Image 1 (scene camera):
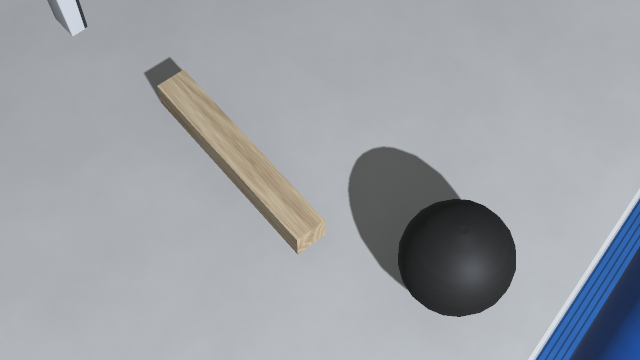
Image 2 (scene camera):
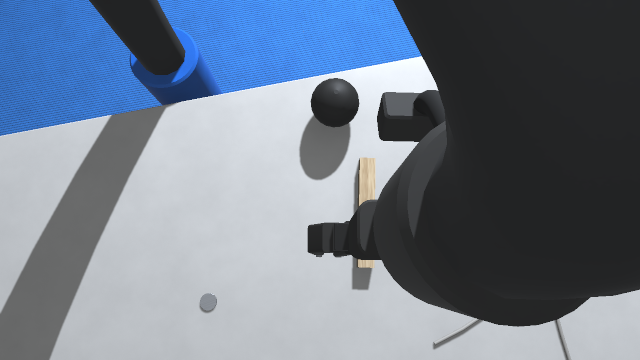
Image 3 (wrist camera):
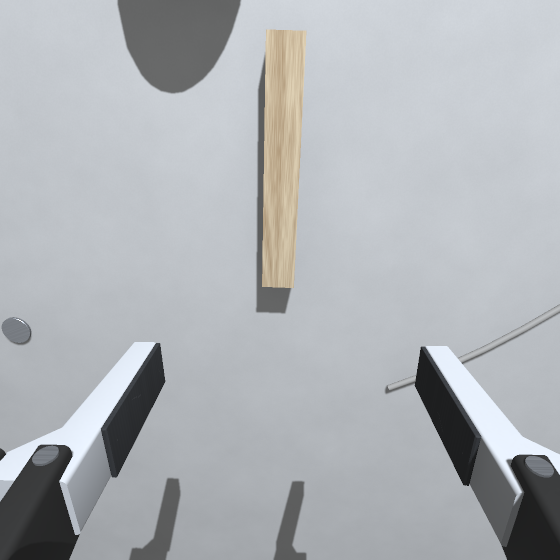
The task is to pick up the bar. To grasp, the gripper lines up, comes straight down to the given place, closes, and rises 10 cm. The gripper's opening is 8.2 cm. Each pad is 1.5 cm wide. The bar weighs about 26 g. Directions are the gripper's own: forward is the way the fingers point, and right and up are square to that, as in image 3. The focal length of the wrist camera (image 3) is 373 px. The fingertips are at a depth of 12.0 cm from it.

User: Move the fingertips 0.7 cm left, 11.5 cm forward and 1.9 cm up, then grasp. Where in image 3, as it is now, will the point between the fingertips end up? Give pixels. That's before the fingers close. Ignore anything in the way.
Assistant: [278, 223]

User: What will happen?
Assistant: It's held firmly, and lifts cleanly.
